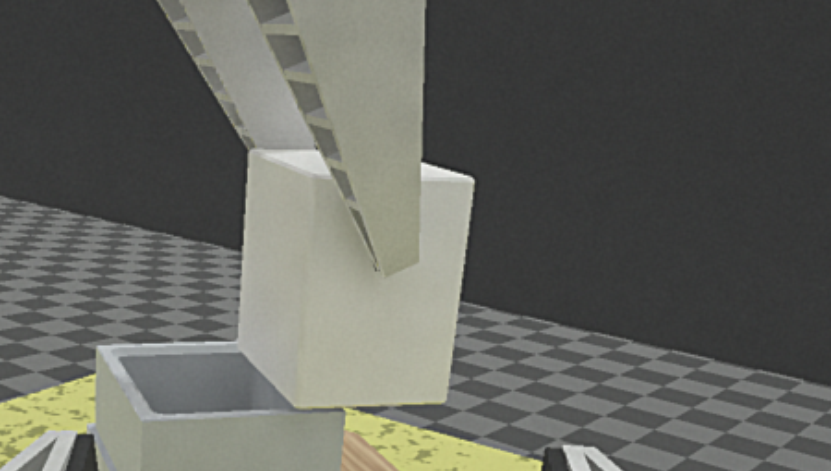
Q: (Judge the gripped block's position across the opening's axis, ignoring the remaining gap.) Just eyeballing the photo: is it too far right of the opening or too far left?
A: It's too far right.

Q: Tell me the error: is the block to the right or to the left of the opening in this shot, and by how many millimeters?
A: To the right, 31.8 millimeters
